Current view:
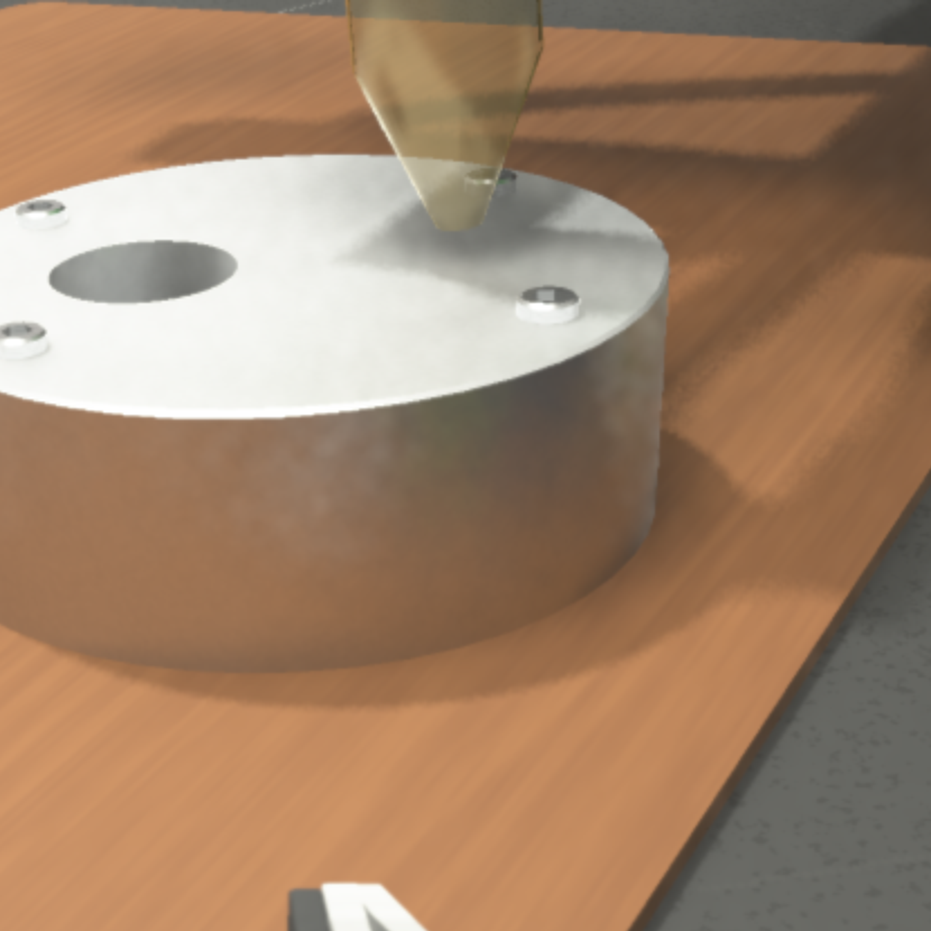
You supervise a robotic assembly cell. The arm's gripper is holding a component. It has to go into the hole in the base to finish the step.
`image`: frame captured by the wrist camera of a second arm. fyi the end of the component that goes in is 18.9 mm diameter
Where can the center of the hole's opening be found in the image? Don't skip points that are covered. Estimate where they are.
[142, 270]
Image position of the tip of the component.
[459, 224]
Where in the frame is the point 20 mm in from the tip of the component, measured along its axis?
[444, 26]
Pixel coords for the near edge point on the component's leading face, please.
[461, 230]
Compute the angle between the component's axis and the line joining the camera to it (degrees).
74 degrees
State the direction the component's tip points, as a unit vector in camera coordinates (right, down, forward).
[0.15, 0.88, 0.44]
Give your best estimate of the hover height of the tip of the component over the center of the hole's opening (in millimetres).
2.4 mm
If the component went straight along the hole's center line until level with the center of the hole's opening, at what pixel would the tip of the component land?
[459, 246]
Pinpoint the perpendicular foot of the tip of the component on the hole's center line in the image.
[141, 248]
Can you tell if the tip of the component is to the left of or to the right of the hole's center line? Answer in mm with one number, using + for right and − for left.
+32.9
